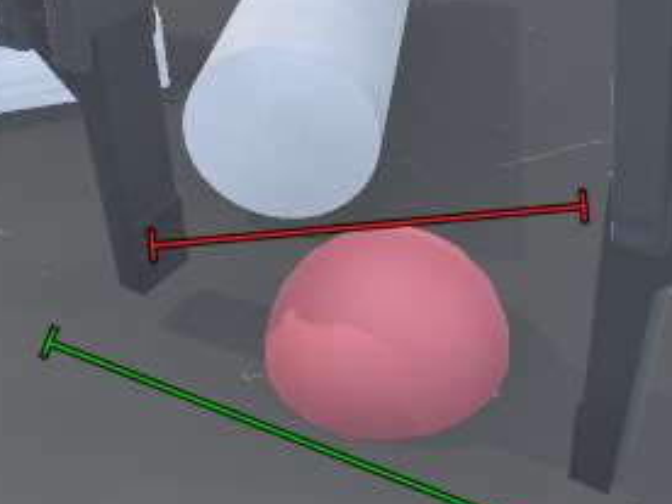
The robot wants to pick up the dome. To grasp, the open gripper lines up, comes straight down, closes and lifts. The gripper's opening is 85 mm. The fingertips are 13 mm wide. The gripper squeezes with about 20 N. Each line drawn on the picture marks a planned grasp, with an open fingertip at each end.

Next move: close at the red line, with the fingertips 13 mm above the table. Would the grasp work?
No
